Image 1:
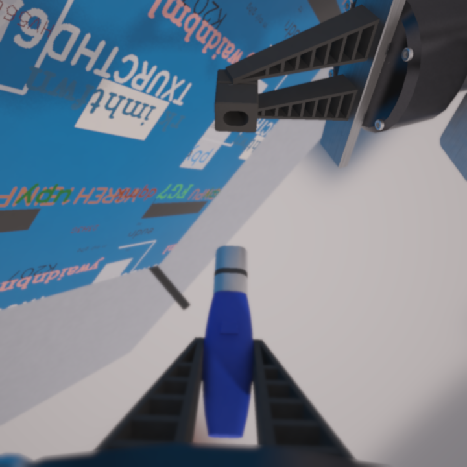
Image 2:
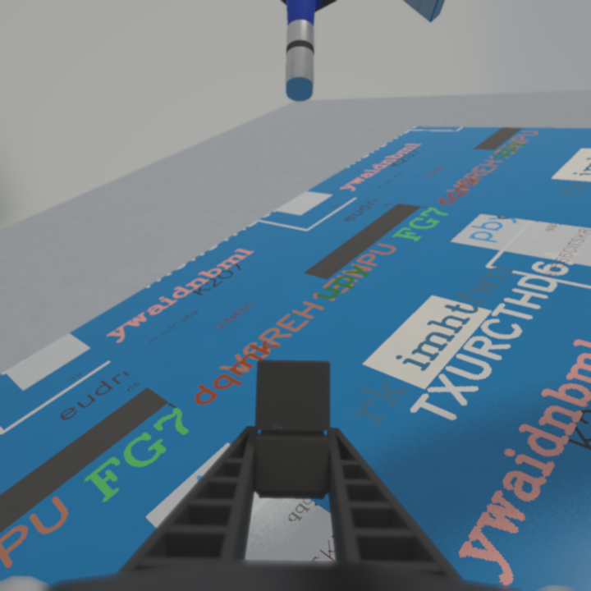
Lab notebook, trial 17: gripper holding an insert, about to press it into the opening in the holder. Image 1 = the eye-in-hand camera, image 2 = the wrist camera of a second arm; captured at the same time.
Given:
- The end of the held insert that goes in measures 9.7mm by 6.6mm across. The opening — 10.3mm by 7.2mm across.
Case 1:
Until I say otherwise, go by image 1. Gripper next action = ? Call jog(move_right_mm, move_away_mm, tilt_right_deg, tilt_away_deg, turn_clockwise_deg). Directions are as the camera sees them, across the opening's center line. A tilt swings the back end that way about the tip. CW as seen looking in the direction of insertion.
jog(-0.1, 0.2, 0, 0, 0)
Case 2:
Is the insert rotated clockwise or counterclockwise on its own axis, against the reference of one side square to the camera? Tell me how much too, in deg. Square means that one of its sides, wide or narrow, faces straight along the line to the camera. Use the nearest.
0°
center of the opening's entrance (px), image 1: (236, 118)
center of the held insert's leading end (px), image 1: (231, 251)
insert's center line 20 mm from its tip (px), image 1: (229, 313)
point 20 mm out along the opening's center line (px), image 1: (234, 152)
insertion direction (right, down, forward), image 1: [0.03, -0.80, 0.59]
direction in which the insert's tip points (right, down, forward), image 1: [0.03, -0.80, 0.60]
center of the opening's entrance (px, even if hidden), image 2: (293, 363)
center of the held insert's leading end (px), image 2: (299, 89)
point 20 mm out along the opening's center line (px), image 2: (295, 270)
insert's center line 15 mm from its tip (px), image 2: (300, 34)
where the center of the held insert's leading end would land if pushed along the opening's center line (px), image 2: (294, 363)
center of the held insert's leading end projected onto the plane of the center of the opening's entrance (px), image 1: (236, 118)
